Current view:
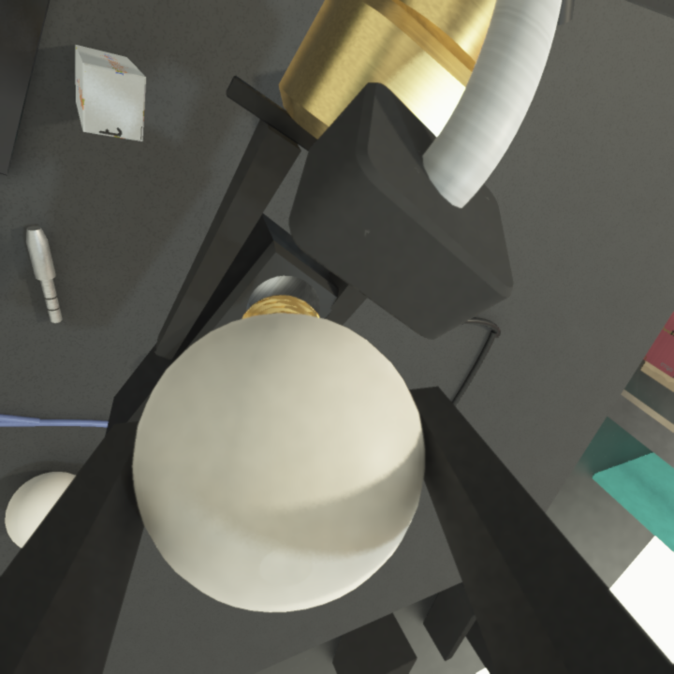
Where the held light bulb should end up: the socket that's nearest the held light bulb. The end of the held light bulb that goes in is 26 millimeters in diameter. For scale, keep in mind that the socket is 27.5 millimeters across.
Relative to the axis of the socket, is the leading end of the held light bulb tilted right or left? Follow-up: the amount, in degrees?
6 deg right
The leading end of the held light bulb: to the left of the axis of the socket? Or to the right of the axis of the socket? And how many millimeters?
3.3 mm left
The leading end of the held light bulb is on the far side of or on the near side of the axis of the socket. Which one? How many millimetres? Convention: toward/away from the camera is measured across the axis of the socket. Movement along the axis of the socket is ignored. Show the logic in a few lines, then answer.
Leading end at x=281, y=333, socket at x=283, y=310
Gap along the axis ≈ 32.1 mm
Pushed straight in, it lands at x=267, y=290
Its miss has a component of 24.1 px to the near side
Scale that way ≈ 2.48 px/mm
Offset = 24.1 / 2.48 = 9.7 mm
=> 9.7 mm to the near side
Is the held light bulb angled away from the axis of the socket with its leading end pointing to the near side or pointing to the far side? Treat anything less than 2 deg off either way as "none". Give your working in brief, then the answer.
Leading end at x=281, y=333
50 mm back along its center line: x=283, y=428
If it were straight, that would be at x=318, y=443
The difference has a component of 24.1 px to the near side
At about 3.56 px/mm, that's 24.1 / 3.56 = 6.8 mm
Its tail end leans asin(6.8 / 50) = 8° that way, so its leading end points to the far side
=> far side
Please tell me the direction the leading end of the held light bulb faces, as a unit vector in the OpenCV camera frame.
[-0.11, -0.40, 0.91]
